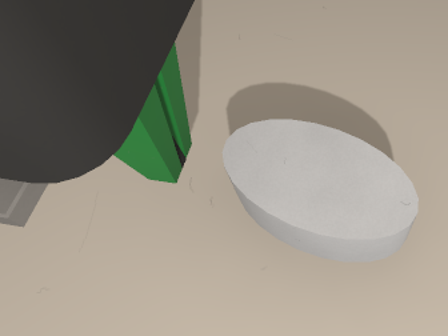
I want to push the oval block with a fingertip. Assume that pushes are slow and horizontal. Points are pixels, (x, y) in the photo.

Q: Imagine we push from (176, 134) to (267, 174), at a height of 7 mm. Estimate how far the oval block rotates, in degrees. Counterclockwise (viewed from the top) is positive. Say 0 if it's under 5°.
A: 0
